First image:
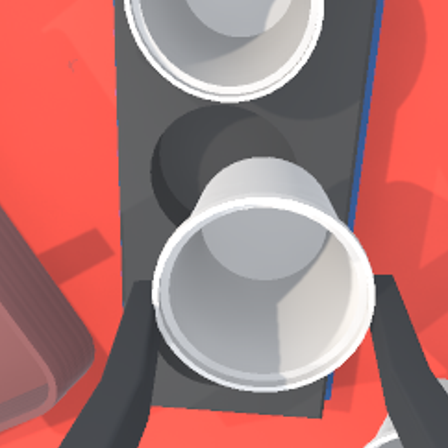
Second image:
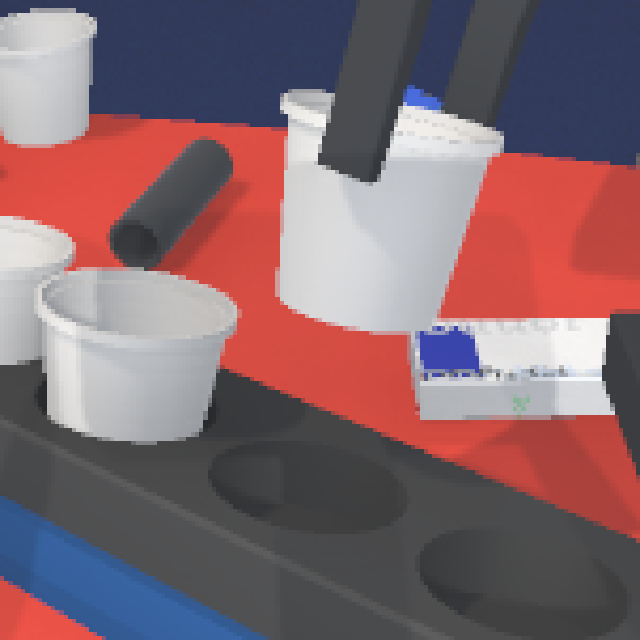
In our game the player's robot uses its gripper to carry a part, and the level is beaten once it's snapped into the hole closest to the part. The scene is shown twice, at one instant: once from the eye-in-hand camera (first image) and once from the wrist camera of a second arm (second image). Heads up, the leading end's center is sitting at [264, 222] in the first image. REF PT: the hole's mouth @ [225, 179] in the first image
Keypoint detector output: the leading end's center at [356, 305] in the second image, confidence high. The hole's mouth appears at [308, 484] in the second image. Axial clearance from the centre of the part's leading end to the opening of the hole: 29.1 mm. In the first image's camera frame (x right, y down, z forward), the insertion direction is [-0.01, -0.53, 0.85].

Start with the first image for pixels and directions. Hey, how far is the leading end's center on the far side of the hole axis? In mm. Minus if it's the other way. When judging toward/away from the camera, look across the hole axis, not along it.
-4.1
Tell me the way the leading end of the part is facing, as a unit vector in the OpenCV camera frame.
[-0.06, -0.53, 0.85]
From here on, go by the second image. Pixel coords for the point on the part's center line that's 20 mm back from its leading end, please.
[378, 190]
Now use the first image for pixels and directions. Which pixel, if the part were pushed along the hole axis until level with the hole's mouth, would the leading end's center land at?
[270, 171]
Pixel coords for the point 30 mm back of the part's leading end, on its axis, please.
[264, 293]
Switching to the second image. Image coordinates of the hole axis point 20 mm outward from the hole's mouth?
[326, 375]
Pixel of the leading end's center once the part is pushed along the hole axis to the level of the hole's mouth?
[329, 461]
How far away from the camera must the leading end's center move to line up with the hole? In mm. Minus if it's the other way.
-10.4
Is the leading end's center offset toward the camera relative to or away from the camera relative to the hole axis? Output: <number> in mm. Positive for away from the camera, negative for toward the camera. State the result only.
10.4
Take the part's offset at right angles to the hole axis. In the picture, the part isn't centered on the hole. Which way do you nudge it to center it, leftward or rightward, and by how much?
Leftward, 2.9 mm
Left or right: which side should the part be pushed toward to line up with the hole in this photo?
left
